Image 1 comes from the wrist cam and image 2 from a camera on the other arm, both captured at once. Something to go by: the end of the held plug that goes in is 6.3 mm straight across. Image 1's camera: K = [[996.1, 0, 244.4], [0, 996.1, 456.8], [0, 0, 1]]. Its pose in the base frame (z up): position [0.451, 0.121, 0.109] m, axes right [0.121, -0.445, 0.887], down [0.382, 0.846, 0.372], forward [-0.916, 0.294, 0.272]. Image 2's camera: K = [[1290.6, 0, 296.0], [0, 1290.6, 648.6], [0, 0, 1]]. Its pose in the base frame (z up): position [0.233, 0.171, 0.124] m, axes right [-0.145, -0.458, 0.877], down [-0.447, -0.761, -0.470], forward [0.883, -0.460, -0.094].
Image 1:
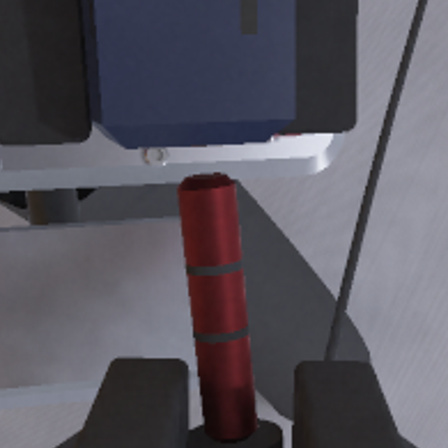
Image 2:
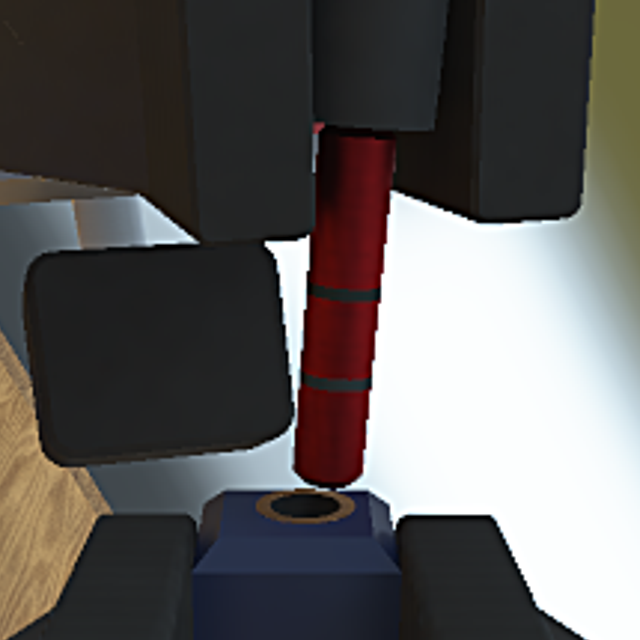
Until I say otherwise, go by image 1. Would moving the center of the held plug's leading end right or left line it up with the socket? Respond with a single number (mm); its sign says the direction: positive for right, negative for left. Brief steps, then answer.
Leading end at (205, 176), socket at (194, 141)
Gap along the axis ≈ 3.9 mm
Pushed straight in, it lands at (203, 137)
Its miss has a component of 9.2 px right
Scale that way ≈ 9.72 px/mm
Offset = 9.2 / 9.72 = 0.9 mm
So: -0.9
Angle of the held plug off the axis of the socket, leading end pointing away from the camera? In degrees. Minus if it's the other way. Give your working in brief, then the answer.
Leading end at (205, 176)
20 mm back along its center line: (223, 355)
If it were straight, that would be at (210, 356)
The difference has a component of 0.3 px away from the camera
At about 2.55 px/mm, that's 0.3 / 2.55 = 0.1 mm
Its tail end leans asin(0.1 / 20) = 0° that way
So: 0
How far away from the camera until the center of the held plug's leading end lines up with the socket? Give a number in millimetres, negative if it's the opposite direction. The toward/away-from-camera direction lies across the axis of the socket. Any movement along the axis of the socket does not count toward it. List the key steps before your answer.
Image 1: leading end at (205, 176), socket at (194, 141)
Image 2: leading end at (326, 480), socket at (305, 505)
Let g be the gap along the axis, d the offset away from image 1's camera, and s the offset to the right in image 1
s ≈ 0.9 mm
In image 1 it looks 3.5 mm out along the axis: 1.0 g - 0.09 d = 3.5
In image 2 it looks 2.3 mm out along the axis: 0.94 g - 0.34 d + 0.08 s = 2.3
Solving: g = 3.9 mm, d = 4.2 mm
So: -4.2
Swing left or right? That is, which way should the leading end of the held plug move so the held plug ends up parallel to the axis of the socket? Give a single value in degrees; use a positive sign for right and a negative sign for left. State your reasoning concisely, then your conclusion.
Leading end at (205, 176)
20 mm back along its center line: (223, 355)
If it were straight, that would be at (210, 356)
The difference has a component of 13.1 px right
At about 8.75 px/mm, that's 13.1 / 8.75 = 1.5 mm
Its tail end leans asin(1.5 / 20) = 4° that way, so its leading end points left
So: 4
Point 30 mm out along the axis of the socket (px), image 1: (204, 420)
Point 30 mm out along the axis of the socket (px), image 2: (306, 167)
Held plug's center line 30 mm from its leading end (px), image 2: (358, 121)
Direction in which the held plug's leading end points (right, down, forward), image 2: [-0.07, 0.89, 0.44]
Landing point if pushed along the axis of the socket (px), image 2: (326, 521)
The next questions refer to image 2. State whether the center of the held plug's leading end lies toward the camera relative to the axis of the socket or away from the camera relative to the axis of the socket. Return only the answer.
Toward
